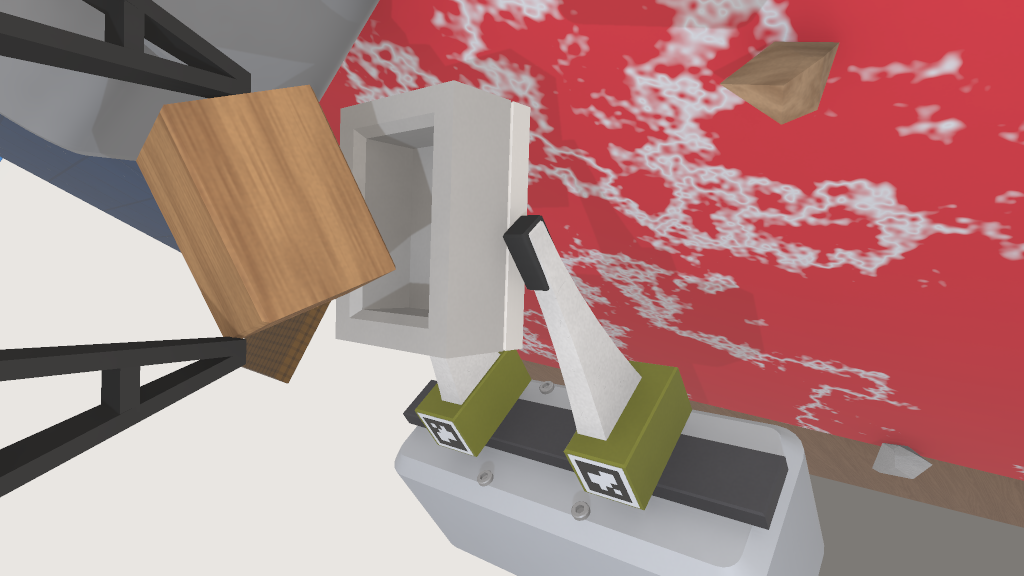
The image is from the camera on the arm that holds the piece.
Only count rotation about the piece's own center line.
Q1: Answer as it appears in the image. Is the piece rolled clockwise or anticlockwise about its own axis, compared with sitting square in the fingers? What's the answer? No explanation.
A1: Anticlockwise
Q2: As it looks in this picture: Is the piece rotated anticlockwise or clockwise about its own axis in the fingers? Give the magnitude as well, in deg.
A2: 17.1° anticlockwise
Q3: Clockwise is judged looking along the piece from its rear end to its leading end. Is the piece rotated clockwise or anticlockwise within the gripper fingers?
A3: Anticlockwise
